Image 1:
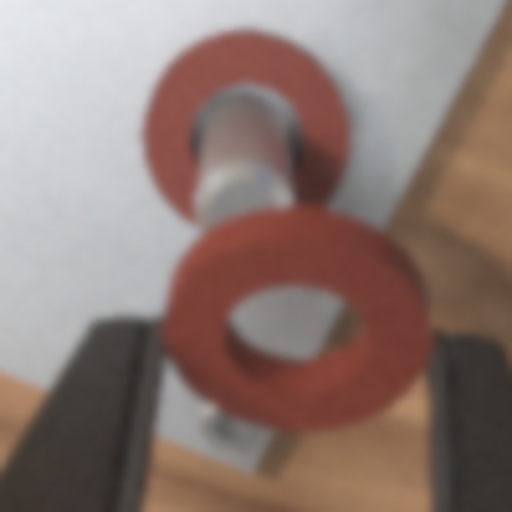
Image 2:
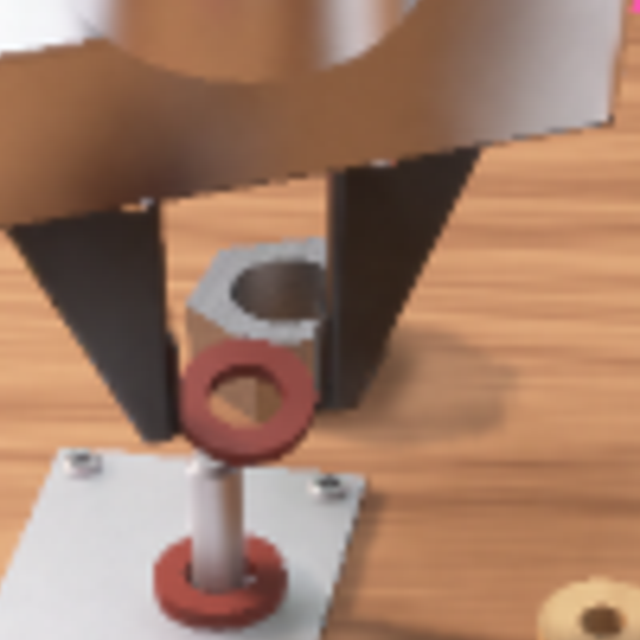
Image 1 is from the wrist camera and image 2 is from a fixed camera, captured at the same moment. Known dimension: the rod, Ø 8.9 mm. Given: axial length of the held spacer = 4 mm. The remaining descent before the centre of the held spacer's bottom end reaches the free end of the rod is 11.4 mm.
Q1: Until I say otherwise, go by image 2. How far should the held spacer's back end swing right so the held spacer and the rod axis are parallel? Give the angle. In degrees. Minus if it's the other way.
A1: -0.8

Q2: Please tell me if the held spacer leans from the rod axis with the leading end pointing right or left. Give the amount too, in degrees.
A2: Left, 0.8 degrees

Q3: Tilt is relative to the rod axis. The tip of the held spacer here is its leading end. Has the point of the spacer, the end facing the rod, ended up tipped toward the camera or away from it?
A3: Away from it

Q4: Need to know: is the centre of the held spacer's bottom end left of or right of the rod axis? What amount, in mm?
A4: Right, 5 mm

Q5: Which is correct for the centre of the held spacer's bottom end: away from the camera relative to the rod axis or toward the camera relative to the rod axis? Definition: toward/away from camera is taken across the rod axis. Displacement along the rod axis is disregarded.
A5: Toward
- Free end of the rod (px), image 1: (243, 214)
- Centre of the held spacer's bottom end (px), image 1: (299, 306)
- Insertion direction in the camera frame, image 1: [-0.06, -0.44, 0.90]
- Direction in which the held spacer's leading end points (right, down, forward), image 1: [0.01, -0.73, 0.68]
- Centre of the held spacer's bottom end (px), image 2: (246, 409)
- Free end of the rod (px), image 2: (213, 456)
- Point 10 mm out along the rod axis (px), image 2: (210, 406)
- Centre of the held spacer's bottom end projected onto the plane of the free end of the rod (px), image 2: (248, 466)
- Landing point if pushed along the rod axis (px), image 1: (296, 259)

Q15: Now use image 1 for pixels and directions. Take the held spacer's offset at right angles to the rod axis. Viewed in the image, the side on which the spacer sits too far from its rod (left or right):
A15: Right

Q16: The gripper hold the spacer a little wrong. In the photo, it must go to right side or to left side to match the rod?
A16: Left side
